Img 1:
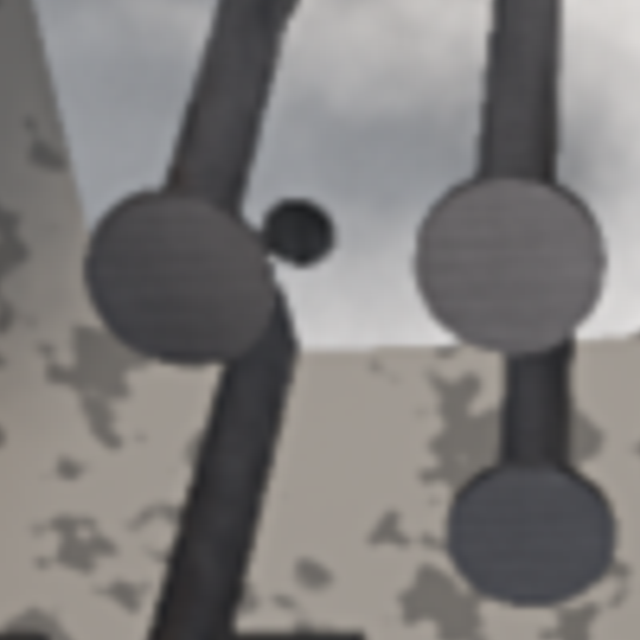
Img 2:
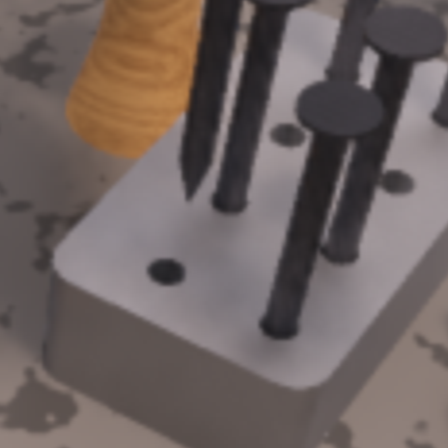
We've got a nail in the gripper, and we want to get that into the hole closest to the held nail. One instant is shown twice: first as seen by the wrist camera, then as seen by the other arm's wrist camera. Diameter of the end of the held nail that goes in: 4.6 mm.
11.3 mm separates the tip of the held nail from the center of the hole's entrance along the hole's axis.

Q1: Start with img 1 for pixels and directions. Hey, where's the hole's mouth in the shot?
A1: [298, 233]
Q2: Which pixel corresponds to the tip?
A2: [278, 287]
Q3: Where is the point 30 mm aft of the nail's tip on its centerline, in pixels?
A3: [208, 564]
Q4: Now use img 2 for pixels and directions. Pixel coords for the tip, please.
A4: [188, 200]
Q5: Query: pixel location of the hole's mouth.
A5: [166, 272]
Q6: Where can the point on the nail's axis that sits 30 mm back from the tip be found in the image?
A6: [223, 5]
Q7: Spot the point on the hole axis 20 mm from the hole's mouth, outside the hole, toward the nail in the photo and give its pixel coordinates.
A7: [188, 158]
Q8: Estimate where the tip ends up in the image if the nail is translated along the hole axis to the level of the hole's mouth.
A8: [176, 262]
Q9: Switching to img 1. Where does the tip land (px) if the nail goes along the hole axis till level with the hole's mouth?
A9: [296, 201]
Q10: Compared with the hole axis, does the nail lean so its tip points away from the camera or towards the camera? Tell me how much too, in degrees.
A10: Away, 0.2 degrees
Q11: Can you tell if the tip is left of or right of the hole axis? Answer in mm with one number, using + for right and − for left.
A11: -1
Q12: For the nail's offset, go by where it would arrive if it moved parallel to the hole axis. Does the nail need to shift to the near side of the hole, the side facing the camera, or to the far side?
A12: far
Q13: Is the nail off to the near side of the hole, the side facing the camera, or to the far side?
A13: near
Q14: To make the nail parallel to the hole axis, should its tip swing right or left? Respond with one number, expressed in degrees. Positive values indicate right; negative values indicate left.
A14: -1.3
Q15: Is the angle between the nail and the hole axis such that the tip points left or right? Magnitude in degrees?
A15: Right, 1.3 degrees
